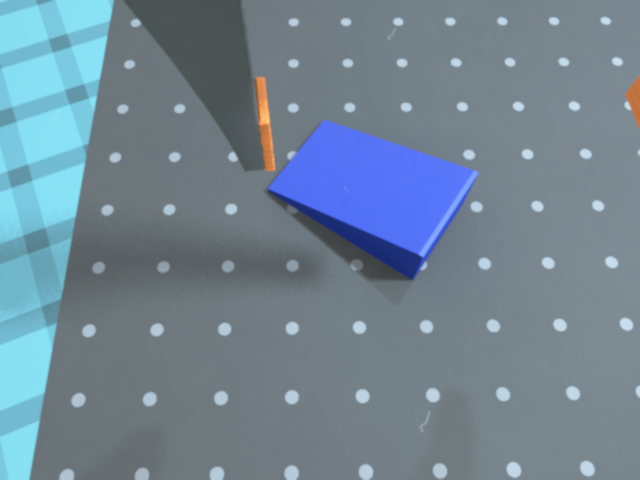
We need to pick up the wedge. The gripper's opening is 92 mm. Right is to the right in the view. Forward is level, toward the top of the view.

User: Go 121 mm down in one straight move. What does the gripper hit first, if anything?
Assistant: The table
